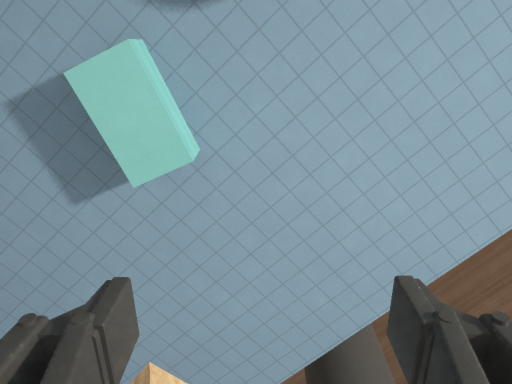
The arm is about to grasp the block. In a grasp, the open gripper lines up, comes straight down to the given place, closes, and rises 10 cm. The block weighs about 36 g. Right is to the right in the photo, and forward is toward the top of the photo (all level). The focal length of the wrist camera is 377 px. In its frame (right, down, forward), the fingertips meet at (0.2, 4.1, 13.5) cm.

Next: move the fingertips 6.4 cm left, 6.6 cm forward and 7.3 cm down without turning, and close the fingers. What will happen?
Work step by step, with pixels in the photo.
Open fingertips: (33, 93) and (223, 90)
Their height above the table: 0.6 cm
Way in: clear.
The fingers overlap it by 1.5 cm from their tips.
Width at the pads: 4.4 cm
Once gripped, the pads press on it head-on.
Weight: about 36 g
Center of mass: (137, 114), 1.1 cm horizontally from the middle of where it's gripped
The pads can hold that.
Answer: It's held firmly, and lifts cleanly.
